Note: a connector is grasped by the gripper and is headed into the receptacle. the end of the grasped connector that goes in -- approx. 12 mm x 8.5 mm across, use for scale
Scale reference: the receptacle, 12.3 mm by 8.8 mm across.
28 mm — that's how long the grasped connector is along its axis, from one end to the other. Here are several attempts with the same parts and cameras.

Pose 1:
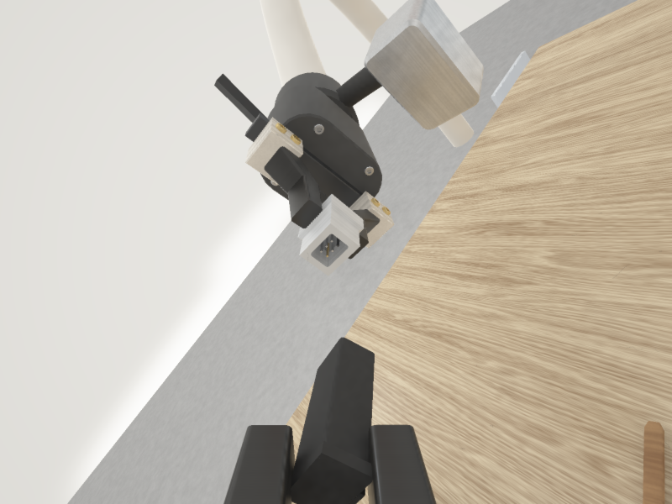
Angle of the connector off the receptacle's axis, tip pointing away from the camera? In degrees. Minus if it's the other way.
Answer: 5
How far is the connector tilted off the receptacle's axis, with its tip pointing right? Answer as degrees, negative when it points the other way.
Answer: 6
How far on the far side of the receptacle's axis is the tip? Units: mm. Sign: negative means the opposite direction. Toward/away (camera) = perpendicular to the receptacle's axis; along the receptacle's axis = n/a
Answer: -7.5
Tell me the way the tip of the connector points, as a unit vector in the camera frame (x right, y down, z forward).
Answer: [0.13, -0.43, 0.89]

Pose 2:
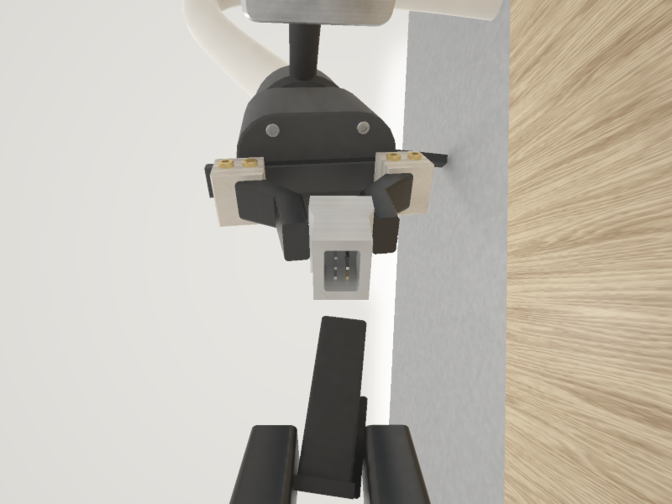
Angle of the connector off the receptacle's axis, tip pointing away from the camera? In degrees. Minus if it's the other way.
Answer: -25
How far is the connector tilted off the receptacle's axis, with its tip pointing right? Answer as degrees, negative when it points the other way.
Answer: 9
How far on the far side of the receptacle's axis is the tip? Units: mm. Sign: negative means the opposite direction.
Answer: -0.1
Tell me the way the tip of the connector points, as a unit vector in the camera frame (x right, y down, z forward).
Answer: [0.13, -0.84, 0.53]

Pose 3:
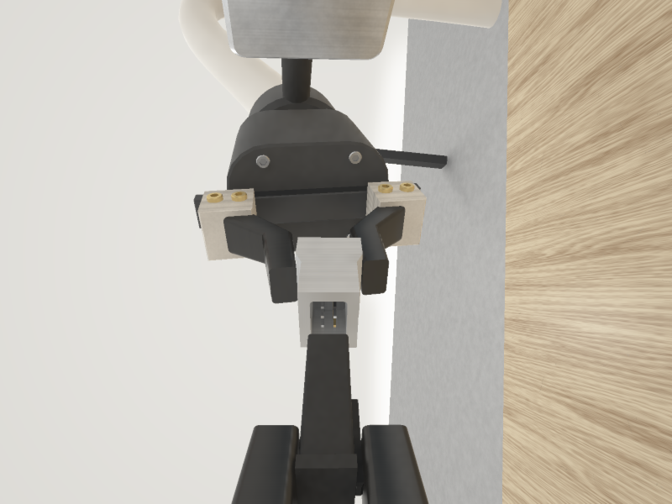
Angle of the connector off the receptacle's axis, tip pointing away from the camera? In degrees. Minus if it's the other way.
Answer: 0
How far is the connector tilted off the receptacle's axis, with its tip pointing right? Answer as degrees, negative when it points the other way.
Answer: 0
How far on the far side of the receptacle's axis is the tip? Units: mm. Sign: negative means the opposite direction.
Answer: 0.0
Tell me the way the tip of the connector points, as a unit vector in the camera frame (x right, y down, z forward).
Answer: [-0.01, -0.54, 0.84]

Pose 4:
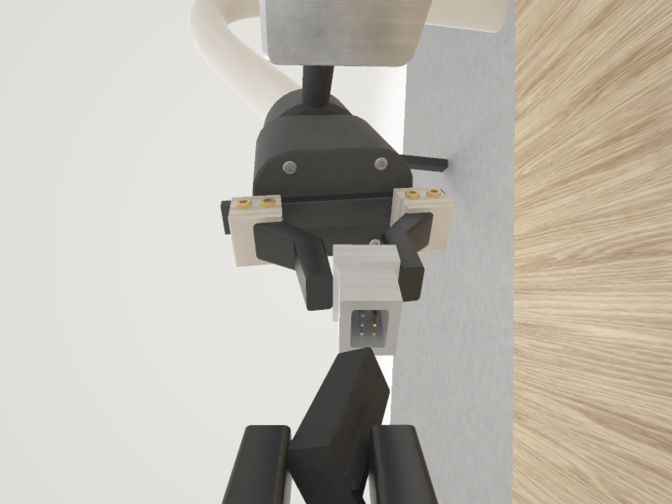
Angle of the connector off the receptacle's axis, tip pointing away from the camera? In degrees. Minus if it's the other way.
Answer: 14
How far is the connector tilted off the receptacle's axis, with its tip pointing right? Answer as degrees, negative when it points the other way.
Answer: 17
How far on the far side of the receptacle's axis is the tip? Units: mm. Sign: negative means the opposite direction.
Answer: 2.9
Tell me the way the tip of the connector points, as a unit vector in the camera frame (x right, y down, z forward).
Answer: [0.31, -0.32, 0.90]

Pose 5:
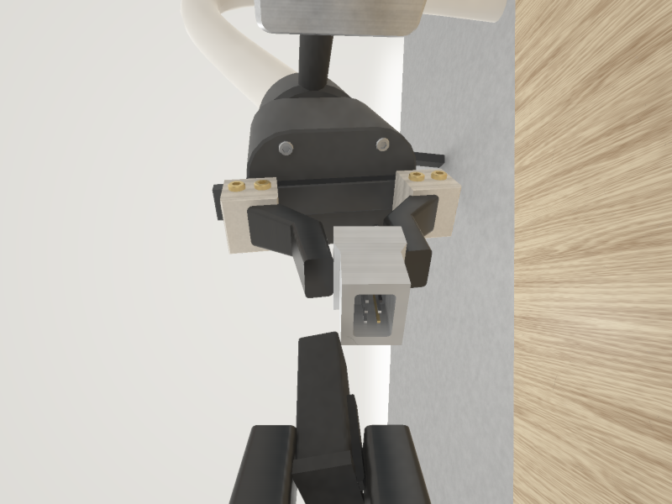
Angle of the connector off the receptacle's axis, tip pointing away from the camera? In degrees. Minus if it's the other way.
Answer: 0
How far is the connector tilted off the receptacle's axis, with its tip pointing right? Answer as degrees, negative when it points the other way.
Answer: -3
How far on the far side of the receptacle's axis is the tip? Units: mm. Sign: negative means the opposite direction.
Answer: 5.6
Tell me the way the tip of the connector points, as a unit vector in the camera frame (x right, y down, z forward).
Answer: [-0.06, -0.54, 0.84]

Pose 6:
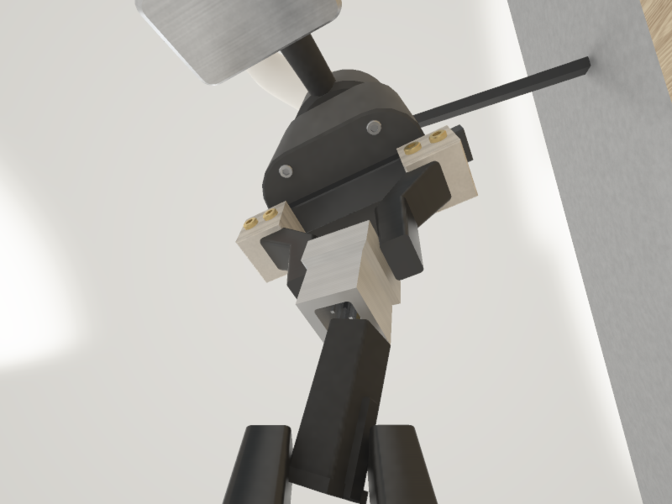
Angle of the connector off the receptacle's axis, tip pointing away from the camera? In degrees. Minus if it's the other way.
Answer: -20
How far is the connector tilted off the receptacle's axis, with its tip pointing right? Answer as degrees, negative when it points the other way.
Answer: 5
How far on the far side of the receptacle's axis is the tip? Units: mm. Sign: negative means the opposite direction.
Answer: -3.3
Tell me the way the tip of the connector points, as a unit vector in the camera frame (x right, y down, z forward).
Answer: [0.26, -0.81, 0.52]

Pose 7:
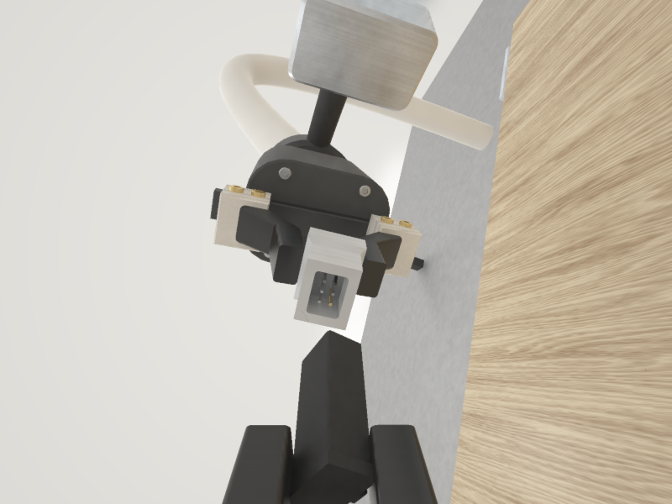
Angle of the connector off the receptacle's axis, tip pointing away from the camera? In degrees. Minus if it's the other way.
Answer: -13
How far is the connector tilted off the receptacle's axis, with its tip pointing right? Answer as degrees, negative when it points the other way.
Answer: -2
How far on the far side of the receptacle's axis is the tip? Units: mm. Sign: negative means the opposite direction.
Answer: 4.9
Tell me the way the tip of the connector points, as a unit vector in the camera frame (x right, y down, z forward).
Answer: [-0.01, -0.54, 0.84]

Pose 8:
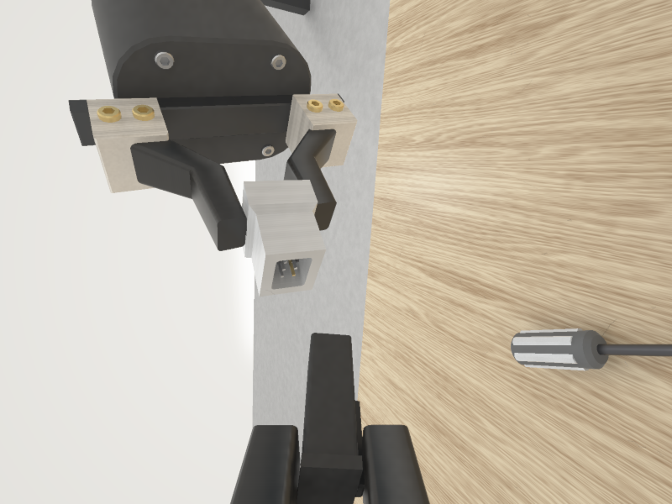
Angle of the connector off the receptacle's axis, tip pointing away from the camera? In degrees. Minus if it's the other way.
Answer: 25
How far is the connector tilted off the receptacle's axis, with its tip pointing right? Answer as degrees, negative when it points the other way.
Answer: 14
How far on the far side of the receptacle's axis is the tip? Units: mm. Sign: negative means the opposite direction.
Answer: 1.1
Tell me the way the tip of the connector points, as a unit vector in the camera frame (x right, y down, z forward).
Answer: [-0.01, -0.54, 0.84]
